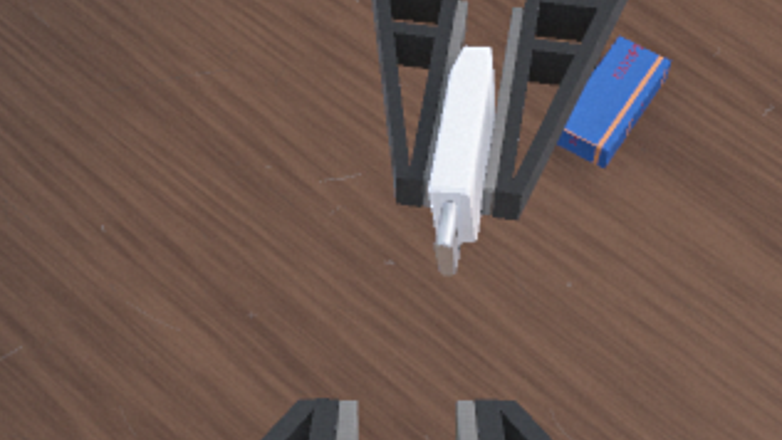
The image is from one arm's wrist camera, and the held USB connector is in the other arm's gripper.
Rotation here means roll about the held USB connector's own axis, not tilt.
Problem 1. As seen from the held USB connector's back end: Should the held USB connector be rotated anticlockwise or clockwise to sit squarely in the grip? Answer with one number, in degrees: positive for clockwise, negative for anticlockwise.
-8

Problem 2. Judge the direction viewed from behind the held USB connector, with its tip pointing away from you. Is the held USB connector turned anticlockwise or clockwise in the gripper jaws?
clockwise
